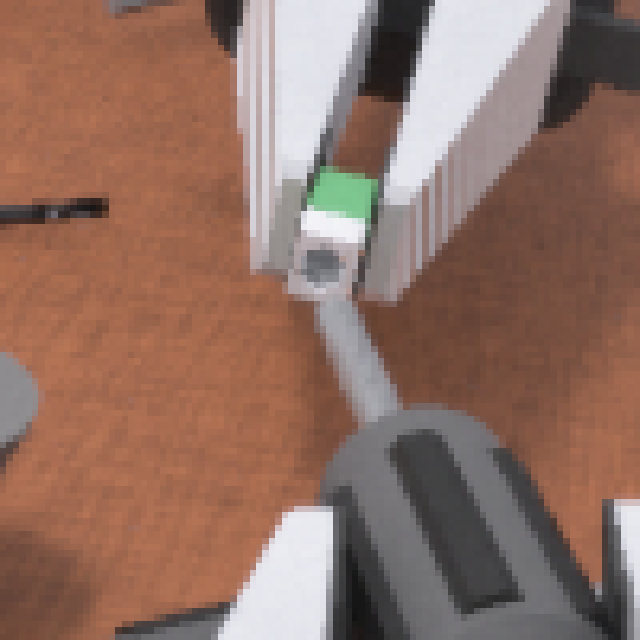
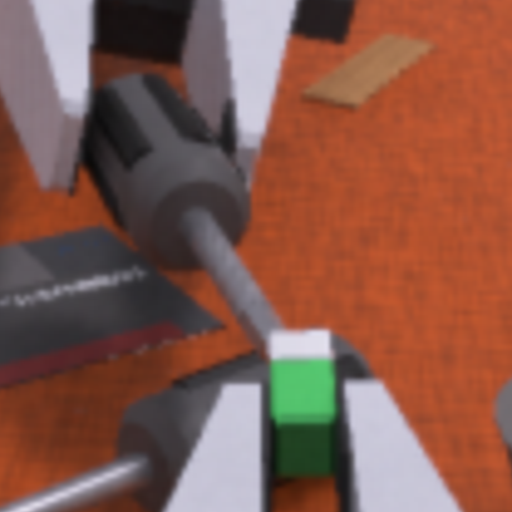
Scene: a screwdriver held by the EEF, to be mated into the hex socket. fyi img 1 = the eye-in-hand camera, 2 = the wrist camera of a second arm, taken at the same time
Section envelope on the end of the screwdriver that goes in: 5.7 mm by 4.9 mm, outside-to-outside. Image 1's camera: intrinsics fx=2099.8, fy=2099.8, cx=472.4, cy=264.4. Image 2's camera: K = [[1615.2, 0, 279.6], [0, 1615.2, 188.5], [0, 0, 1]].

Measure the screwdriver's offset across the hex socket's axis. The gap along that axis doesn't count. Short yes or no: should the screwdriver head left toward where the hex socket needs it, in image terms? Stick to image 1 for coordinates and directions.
Yes

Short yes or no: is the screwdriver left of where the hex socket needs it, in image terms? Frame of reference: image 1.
No

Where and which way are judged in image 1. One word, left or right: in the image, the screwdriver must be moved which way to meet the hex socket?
left

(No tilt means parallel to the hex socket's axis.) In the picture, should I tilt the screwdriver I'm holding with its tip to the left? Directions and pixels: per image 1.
No

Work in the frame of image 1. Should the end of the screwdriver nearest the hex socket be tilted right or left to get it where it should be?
right

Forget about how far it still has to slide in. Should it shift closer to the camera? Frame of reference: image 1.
Yes
